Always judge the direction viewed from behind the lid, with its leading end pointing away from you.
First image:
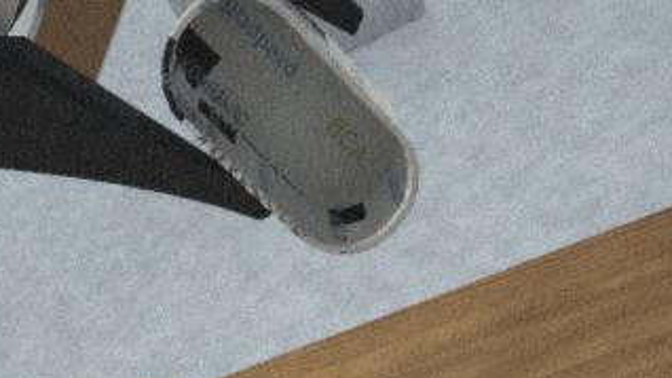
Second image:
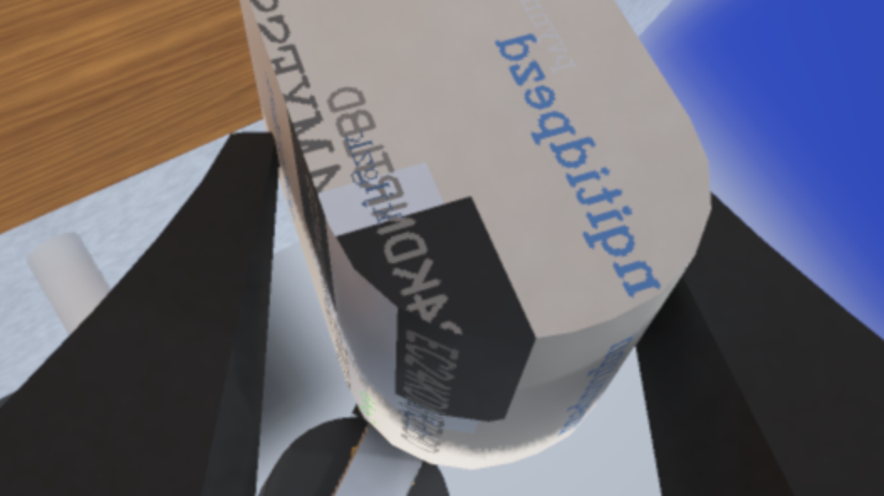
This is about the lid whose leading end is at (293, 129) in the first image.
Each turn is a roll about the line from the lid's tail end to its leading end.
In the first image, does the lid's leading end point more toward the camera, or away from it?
Toward

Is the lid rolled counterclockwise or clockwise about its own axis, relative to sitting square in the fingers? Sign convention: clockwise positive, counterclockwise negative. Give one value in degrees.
-19
